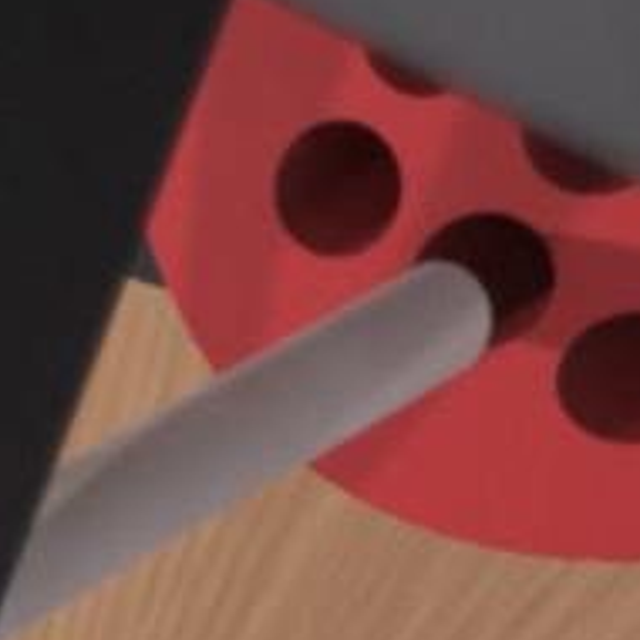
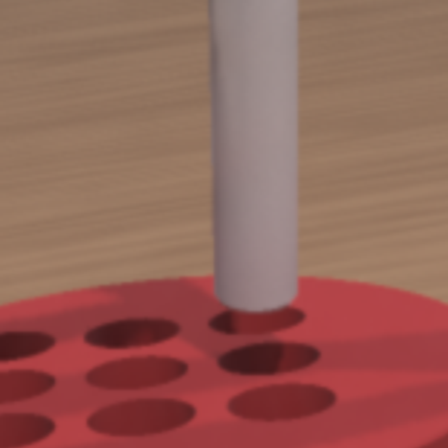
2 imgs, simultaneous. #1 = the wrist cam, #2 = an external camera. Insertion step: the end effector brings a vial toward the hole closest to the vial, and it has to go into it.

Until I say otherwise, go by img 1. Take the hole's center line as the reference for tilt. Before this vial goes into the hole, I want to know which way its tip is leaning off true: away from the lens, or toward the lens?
Toward the lens
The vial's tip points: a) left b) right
b
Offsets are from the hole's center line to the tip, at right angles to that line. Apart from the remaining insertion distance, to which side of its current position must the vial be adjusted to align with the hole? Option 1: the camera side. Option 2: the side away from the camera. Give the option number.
2
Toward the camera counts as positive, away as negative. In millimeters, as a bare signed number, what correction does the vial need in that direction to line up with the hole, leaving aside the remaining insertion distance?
-1.2
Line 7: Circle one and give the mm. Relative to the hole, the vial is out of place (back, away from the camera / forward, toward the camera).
Forward, toward the camera, 1.2 mm
